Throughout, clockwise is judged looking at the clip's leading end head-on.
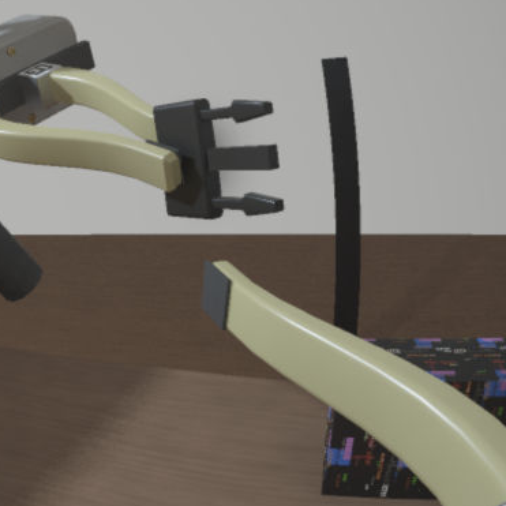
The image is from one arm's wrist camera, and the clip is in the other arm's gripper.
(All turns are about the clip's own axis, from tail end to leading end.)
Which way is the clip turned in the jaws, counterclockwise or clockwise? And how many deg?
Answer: clockwise, 17.7°
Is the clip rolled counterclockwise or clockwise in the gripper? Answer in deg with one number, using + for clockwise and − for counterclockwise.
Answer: 17.7
